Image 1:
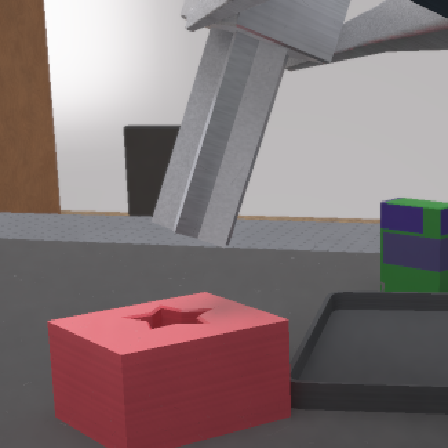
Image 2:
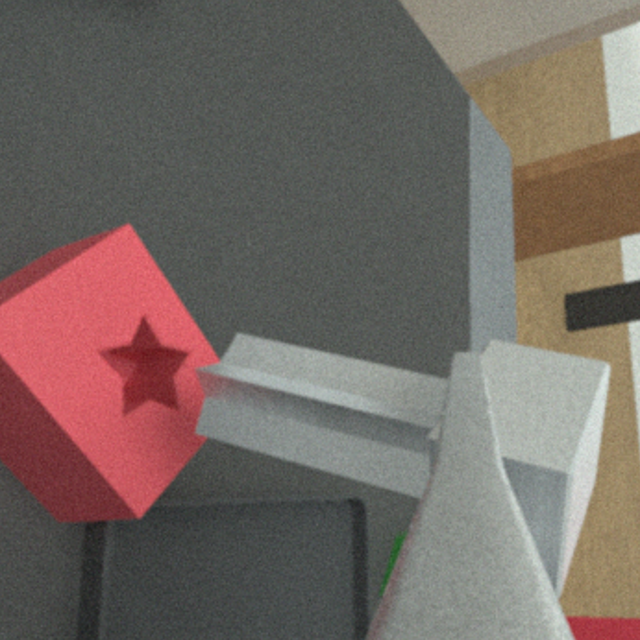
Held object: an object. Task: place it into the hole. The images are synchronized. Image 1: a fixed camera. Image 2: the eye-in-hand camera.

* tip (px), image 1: (192, 235)
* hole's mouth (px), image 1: (171, 316)
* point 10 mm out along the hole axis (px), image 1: (169, 291)
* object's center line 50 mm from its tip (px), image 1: (231, 111)
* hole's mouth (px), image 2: (150, 369)
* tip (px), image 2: (226, 387)
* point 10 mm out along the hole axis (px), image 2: (171, 364)
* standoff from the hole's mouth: 32.3 mm
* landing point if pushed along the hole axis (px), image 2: (154, 399)
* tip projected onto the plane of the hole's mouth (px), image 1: (196, 315)
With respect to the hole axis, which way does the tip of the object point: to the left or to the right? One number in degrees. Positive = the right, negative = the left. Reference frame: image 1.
-20.1
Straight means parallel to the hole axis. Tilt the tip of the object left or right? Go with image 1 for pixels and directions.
Right
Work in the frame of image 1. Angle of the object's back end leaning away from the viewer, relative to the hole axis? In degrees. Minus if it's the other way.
+6.3
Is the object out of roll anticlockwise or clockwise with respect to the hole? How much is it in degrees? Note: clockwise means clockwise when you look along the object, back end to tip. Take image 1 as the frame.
clockwise, 3.3°
